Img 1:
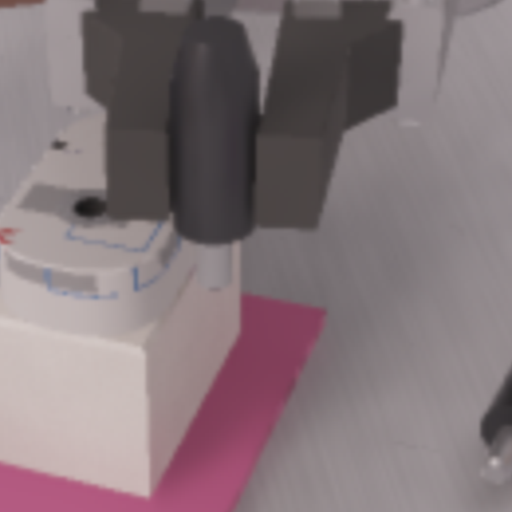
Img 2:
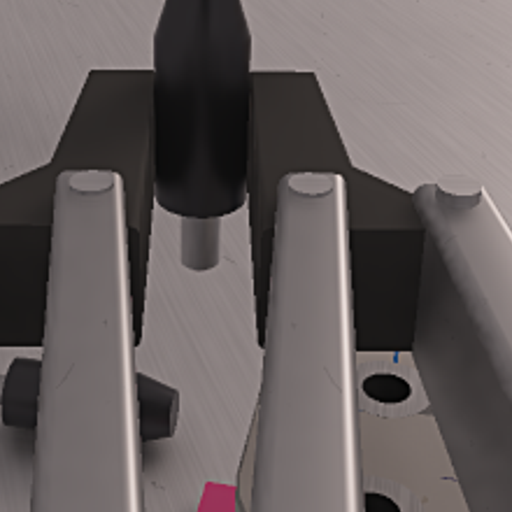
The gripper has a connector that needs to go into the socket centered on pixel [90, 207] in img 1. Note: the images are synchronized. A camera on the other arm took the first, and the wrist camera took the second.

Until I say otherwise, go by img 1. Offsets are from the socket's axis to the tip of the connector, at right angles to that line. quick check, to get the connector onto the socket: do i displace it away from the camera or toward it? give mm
away from the camera, 26.3 mm
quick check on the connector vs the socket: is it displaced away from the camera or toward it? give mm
toward the camera, 26.3 mm
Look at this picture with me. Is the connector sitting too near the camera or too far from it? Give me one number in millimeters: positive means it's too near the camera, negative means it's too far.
+26.3 mm
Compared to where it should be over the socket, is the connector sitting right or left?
right
